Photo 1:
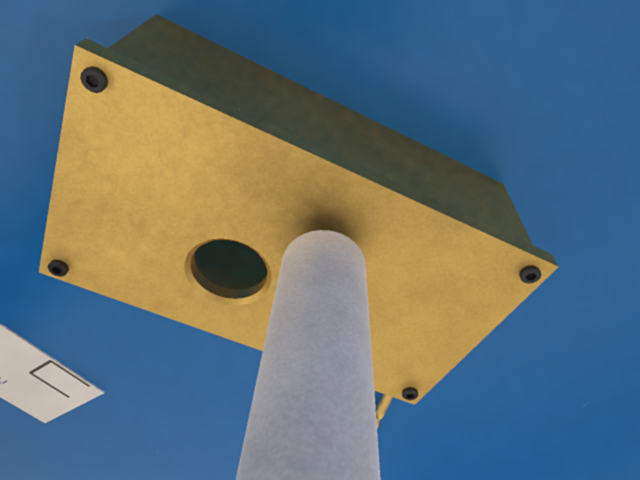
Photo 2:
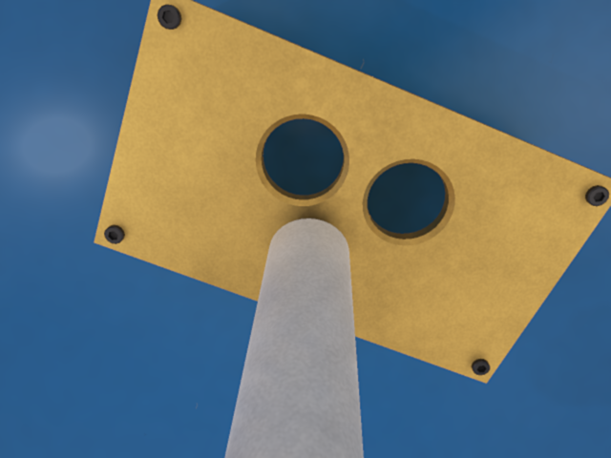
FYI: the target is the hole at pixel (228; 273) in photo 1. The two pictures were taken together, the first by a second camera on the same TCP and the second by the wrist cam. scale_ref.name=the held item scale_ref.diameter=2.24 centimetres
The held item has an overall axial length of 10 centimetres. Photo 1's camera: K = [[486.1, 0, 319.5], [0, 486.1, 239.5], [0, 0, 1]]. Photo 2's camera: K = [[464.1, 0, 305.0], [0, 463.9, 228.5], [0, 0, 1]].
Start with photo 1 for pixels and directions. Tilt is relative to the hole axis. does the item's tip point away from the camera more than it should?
yes
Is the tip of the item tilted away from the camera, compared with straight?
Yes
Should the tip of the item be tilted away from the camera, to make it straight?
No
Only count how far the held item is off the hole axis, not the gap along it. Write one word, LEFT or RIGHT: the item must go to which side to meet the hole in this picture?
LEFT
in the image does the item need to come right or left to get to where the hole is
left
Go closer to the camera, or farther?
Farther.
